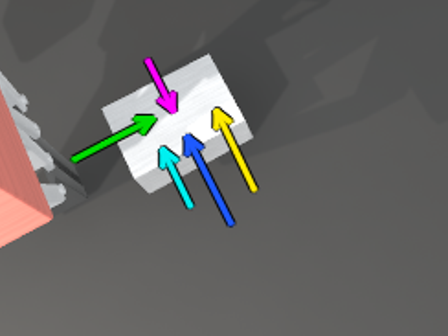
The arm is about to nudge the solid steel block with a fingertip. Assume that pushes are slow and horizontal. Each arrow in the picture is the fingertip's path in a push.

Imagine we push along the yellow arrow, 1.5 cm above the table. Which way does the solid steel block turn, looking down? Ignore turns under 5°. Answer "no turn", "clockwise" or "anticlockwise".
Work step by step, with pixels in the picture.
The push goes from (254, 189) to (216, 111).
In the picture, it goes mostly up.
The center of mass is at (179, 123).
The push's line passes right of the center of mass.
Pushing up, right of the center of mass, turns it counterclockwise.
Answer: anticlockwise
